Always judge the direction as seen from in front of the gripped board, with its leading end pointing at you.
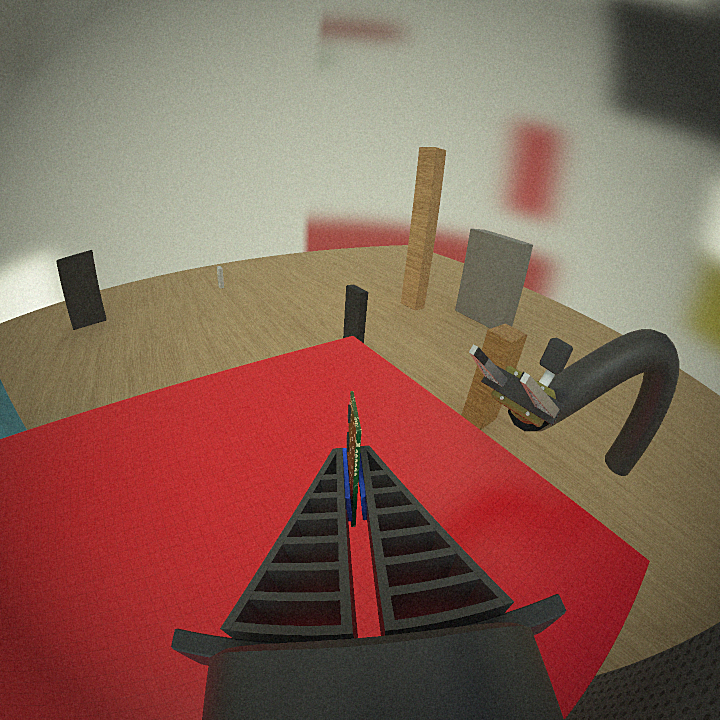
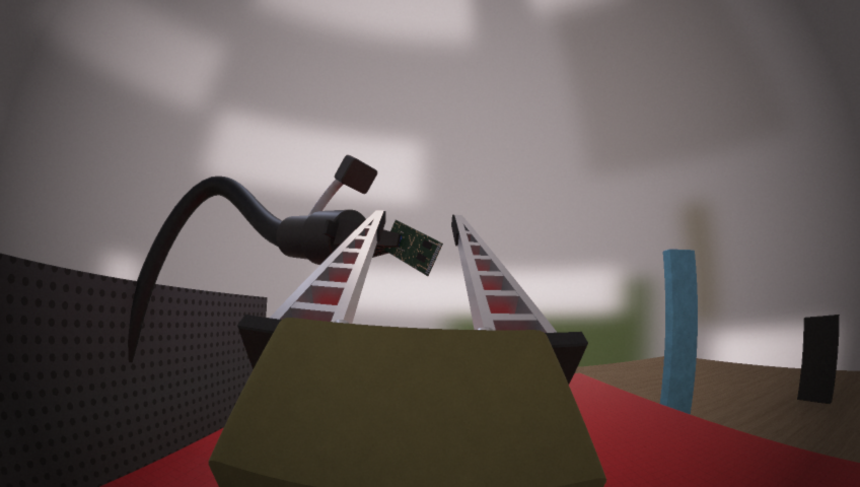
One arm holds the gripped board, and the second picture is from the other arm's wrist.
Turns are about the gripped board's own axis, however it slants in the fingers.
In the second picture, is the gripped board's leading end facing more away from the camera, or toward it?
Toward
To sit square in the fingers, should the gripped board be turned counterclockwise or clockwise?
Clockwise
